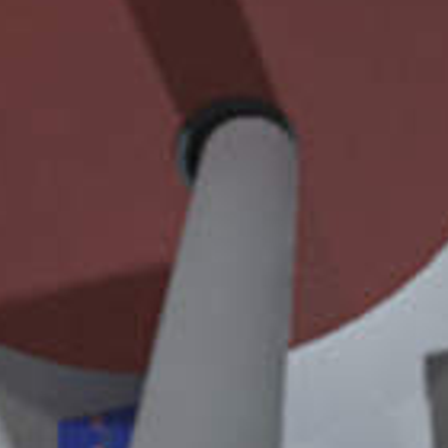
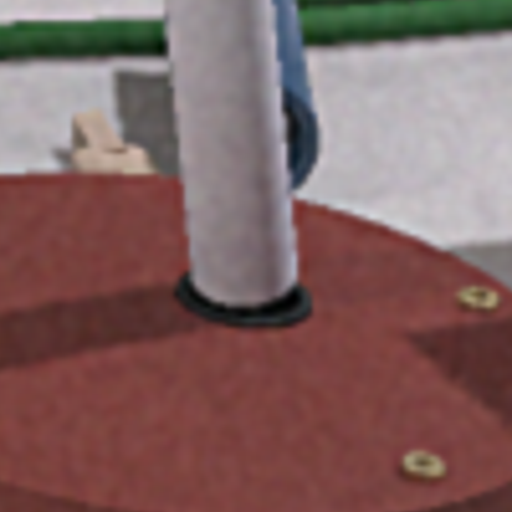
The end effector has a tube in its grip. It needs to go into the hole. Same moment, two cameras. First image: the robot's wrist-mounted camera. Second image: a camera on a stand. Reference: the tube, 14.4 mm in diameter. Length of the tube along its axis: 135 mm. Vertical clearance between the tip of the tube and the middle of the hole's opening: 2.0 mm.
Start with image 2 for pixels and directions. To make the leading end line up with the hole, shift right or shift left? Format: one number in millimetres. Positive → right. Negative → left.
0.2

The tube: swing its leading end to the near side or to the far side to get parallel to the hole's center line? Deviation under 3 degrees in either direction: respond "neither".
near side

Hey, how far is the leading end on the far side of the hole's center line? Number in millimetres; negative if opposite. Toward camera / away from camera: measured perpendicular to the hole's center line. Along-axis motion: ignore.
1.7

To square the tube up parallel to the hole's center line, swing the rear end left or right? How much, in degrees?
right, 9 degrees
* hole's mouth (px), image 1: (237, 156)
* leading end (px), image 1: (249, 164)
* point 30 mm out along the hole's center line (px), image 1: (259, 264)
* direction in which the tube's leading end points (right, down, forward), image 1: [0.01, -0.44, 0.90]
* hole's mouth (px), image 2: (244, 292)
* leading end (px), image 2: (244, 274)
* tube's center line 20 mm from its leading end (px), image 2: (233, 155)
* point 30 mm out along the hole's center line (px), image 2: (265, 93)
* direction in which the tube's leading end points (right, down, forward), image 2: [0.17, 0.88, 0.44]
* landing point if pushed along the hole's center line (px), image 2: (243, 287)
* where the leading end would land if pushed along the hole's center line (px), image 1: (248, 157)

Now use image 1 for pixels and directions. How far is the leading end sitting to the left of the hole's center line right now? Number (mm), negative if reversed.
-1.6
